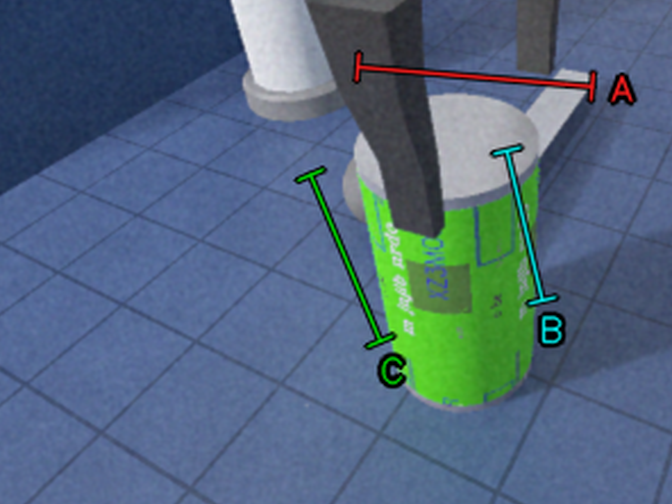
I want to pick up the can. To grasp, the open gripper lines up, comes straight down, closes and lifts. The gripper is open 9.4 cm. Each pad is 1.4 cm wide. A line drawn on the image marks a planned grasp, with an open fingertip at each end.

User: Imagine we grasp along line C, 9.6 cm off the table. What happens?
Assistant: The fingers miss it, and close on air.
